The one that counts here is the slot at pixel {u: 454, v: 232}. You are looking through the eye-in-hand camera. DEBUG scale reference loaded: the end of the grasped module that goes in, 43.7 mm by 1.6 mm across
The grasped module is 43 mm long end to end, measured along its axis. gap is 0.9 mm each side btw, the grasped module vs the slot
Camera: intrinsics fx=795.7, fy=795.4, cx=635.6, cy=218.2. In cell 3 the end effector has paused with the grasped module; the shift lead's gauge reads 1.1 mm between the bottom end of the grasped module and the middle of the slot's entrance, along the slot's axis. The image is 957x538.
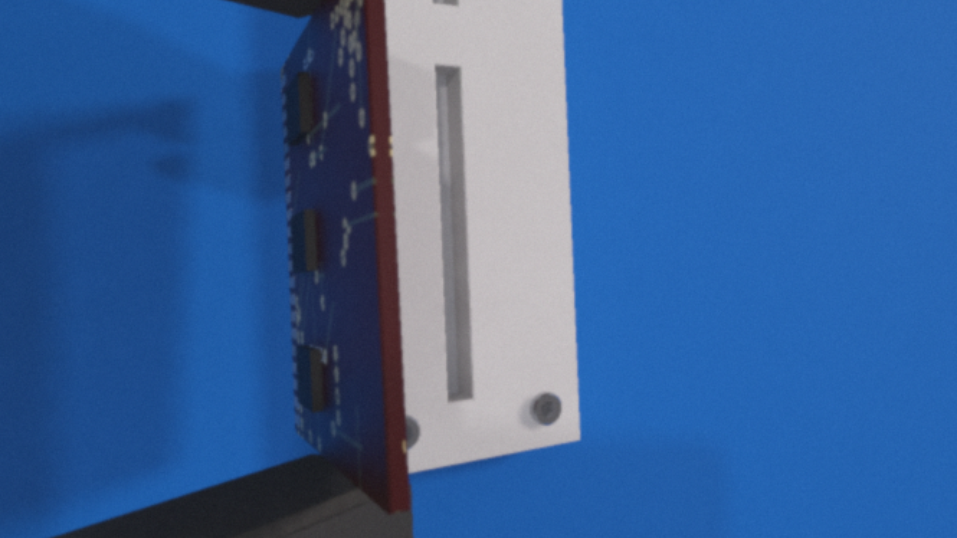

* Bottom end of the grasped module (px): (294, 248)
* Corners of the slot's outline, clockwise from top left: (435, 64), (460, 66), (473, 399), (448, 402)
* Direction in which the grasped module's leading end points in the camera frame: [-0.52, 0.09, 0.85]
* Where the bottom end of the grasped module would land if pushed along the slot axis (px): (293, 248)

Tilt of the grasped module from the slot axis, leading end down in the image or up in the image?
Down

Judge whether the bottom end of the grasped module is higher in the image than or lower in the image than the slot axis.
Lower

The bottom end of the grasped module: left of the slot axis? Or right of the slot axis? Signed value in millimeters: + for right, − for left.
-20.3

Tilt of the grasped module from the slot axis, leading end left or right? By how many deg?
0 degrees
